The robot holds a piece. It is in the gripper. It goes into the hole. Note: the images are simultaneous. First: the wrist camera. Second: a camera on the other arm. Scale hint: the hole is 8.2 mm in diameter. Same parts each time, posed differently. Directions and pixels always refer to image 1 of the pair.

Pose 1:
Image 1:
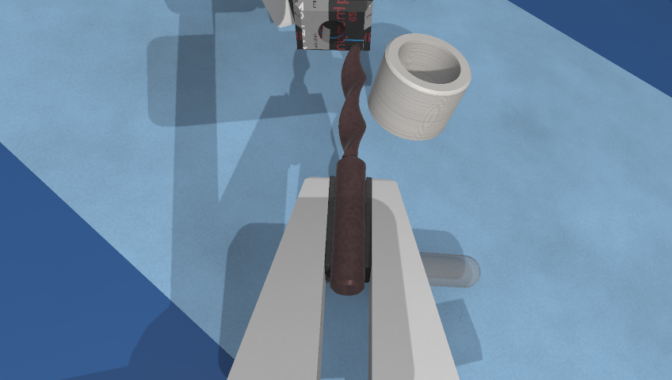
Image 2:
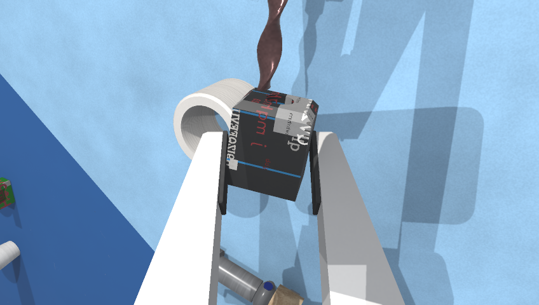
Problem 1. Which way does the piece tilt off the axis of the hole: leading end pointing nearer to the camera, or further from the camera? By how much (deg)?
further, 1°
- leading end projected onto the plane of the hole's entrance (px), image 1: (354, 52)

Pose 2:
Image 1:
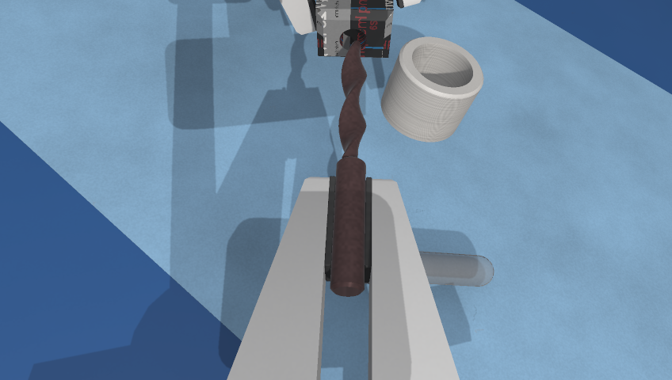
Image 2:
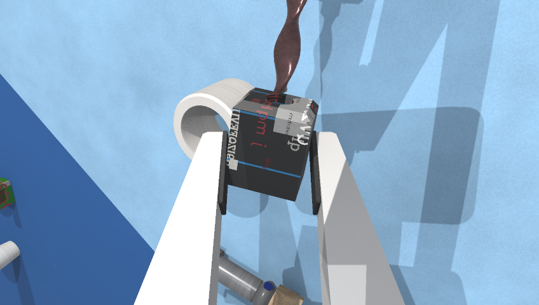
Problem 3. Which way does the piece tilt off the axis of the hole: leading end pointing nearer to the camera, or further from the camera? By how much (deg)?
0°
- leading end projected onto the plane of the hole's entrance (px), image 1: (355, 45)
